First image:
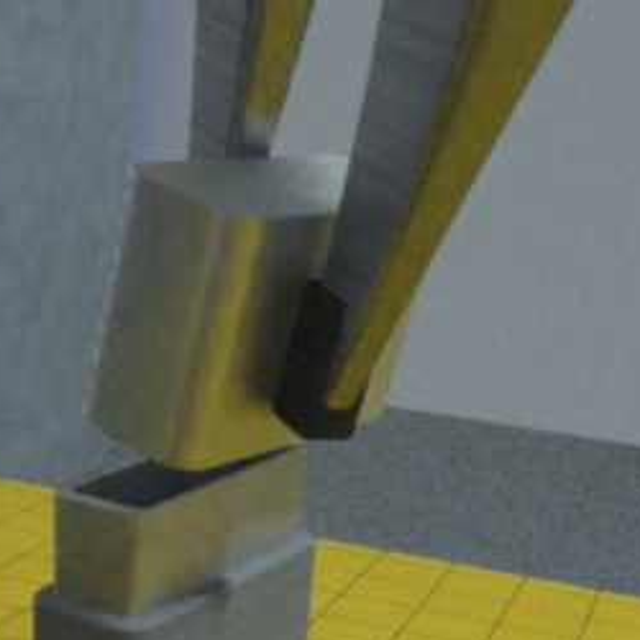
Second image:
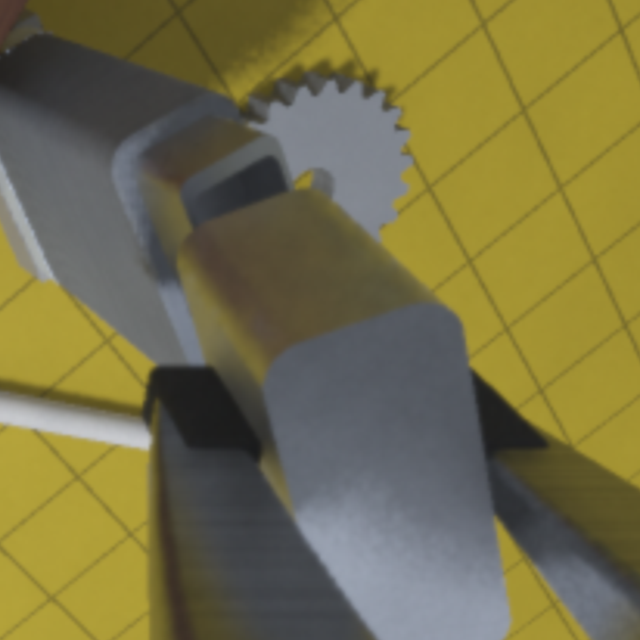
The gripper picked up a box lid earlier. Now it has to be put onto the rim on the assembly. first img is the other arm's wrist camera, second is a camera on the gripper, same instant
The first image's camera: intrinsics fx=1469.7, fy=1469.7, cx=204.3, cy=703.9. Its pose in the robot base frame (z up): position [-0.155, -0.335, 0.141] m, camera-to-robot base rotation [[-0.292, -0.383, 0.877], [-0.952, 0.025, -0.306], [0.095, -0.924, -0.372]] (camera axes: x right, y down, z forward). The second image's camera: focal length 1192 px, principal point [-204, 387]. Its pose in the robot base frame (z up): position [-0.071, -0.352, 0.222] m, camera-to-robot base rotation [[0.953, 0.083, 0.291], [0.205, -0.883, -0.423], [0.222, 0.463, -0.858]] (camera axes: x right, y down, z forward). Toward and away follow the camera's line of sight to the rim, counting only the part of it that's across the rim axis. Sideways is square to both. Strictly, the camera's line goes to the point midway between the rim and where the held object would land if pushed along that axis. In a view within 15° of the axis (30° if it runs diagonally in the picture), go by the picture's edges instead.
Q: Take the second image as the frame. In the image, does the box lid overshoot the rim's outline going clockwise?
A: Yes.
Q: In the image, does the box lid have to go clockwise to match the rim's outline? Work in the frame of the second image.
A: No.
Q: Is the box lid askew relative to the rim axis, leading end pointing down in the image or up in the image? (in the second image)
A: up
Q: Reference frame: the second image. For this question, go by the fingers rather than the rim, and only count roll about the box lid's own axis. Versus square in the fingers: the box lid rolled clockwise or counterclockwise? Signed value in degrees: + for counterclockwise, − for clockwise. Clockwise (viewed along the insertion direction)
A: 23
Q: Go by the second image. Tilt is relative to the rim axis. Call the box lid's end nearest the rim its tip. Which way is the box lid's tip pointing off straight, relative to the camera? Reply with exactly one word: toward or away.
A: away
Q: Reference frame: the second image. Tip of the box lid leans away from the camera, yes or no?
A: Yes
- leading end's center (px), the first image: [241, 414]
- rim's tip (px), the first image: [187, 466]
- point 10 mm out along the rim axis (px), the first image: [191, 393]
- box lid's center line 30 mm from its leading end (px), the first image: [298, 191]
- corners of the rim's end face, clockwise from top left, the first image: [47, 493], [230, 425], [311, 444], [135, 517]
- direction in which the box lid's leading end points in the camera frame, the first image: [-0.22, 0.82, 0.52]
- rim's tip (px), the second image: [276, 298]
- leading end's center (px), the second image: [288, 369]
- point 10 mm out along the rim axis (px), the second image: [320, 324]
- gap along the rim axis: 6.8 mm
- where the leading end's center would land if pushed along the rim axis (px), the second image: [260, 349]
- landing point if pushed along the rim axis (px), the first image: [238, 464]
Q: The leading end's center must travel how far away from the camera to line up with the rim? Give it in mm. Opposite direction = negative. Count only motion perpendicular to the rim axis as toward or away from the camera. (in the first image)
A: -2.6
